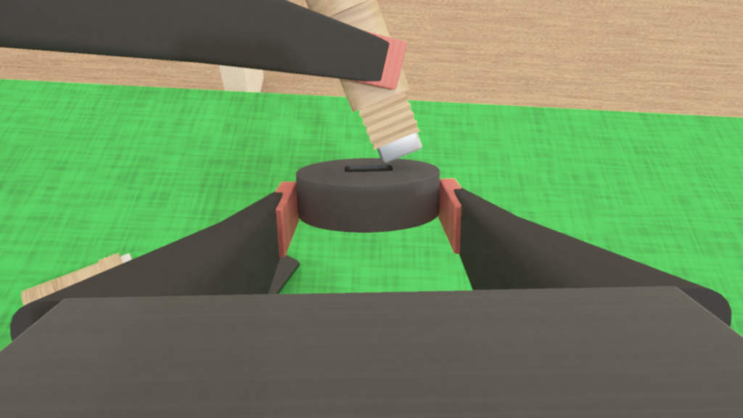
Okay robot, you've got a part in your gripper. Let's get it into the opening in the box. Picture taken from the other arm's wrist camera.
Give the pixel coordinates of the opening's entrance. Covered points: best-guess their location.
[368, 168]
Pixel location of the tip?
[401, 154]
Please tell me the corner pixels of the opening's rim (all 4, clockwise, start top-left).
[345, 165], [391, 164], [393, 171], [344, 172]
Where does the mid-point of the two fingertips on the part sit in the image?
[389, 63]
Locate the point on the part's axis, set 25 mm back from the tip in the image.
[376, 89]
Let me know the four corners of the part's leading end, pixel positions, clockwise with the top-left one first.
[382, 159], [419, 144], [422, 148], [383, 164]
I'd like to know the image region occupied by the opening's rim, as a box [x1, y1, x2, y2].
[344, 164, 393, 172]
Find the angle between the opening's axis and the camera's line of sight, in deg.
79
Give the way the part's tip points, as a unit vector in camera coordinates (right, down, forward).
[0.38, 0.89, 0.24]
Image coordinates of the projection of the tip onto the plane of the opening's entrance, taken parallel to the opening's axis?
[401, 167]
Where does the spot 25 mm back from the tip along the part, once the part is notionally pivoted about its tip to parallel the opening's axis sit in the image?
[401, 84]
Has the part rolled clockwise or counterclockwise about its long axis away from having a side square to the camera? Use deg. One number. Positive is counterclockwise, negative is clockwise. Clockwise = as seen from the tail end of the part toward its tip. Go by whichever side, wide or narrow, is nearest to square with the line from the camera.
1
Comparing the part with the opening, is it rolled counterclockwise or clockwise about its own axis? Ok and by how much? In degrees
0°
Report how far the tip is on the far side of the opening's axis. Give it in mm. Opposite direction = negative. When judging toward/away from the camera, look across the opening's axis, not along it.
1
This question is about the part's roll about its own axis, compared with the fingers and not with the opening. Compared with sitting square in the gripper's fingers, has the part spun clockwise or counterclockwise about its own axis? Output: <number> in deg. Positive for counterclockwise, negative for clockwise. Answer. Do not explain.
-12
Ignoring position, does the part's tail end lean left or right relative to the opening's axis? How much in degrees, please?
21° left
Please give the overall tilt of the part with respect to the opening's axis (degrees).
21
